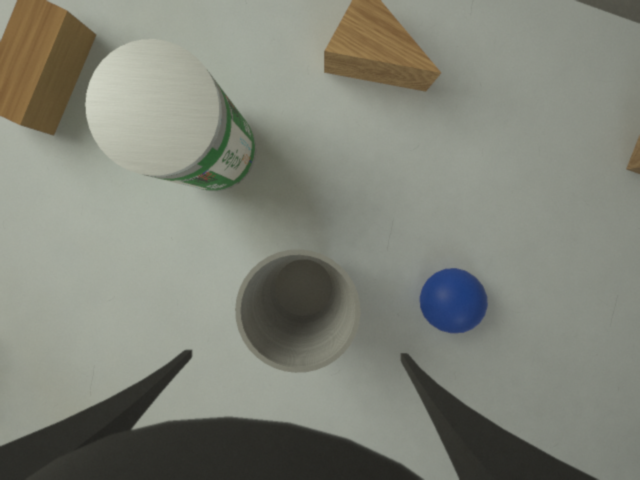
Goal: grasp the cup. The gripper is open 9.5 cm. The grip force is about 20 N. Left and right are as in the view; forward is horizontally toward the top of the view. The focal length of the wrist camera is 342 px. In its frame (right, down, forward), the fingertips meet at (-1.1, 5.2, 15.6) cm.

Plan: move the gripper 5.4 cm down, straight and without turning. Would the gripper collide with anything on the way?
No

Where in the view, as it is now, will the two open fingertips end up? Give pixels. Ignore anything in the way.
(225, 318) and (380, 321)
